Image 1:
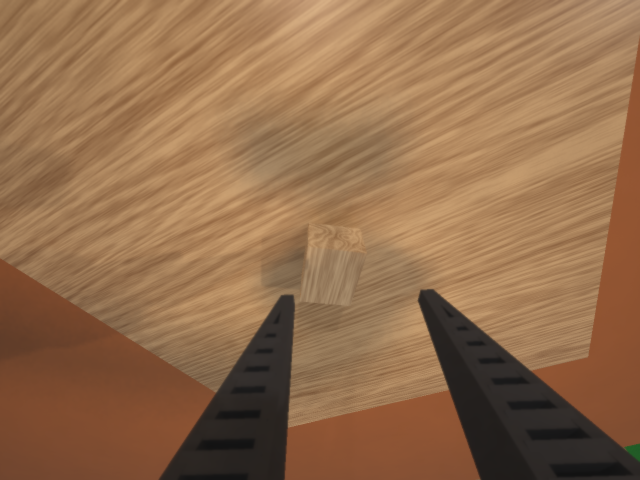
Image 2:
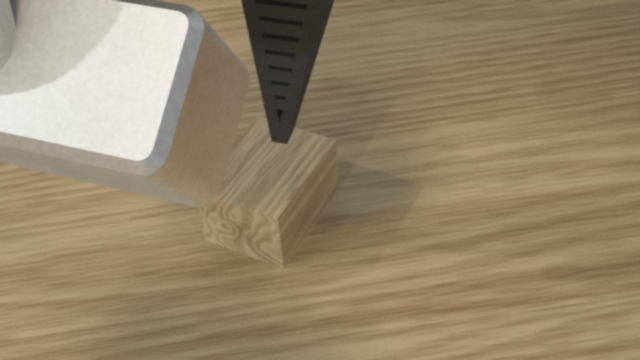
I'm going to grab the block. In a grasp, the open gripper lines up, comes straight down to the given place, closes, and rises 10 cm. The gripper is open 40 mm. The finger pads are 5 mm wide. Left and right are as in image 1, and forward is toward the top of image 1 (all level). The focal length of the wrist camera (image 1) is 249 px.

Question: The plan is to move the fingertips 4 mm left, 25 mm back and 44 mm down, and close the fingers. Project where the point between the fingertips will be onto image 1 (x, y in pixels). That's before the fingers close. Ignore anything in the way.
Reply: (333, 266)

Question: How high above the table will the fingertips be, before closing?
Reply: 10 mm

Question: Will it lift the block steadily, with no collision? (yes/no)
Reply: yes

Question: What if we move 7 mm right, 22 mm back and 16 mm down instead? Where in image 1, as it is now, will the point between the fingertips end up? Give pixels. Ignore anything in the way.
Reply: (363, 304)

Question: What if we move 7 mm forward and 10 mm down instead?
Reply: (354, 261)

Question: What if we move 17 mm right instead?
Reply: (408, 296)
